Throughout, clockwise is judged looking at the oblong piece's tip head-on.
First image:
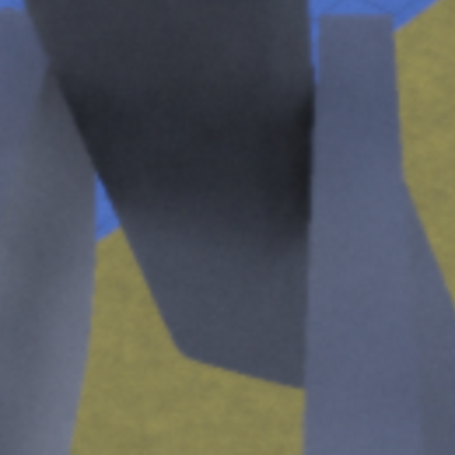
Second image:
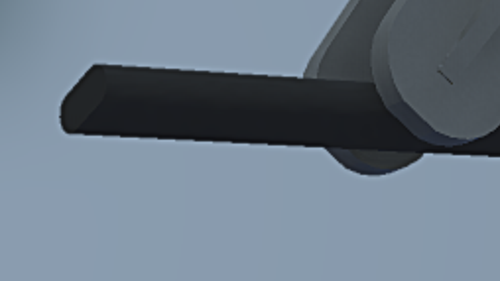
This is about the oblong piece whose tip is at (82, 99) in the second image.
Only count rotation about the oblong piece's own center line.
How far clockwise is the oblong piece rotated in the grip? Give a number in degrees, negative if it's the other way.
-15
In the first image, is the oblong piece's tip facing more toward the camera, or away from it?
Away
